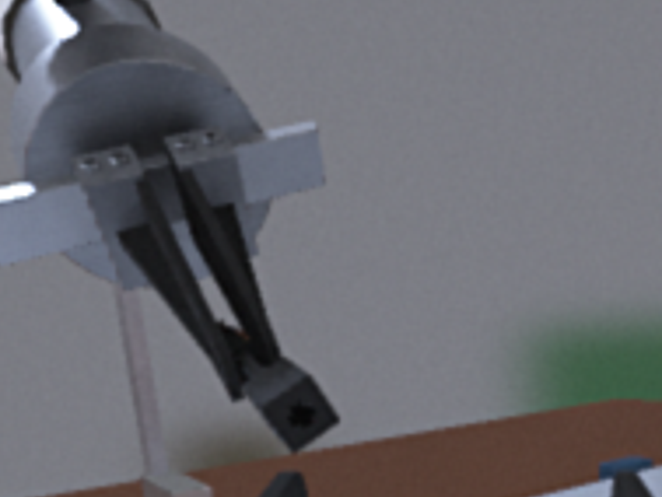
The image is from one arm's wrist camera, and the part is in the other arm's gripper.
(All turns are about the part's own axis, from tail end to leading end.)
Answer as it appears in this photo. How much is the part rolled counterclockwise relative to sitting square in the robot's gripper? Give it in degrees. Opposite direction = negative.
+16
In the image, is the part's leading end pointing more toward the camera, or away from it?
toward
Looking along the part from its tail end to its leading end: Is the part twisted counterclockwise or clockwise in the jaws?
clockwise
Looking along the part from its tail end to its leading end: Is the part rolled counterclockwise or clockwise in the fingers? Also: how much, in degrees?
16 degrees clockwise
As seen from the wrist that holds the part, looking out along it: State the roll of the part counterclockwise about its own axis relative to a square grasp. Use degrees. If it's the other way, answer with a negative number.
-16
